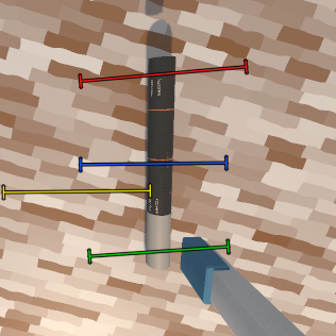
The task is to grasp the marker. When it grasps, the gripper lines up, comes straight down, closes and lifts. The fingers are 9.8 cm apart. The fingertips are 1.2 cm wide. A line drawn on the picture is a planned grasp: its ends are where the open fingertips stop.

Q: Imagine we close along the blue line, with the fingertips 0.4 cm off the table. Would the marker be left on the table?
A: No.
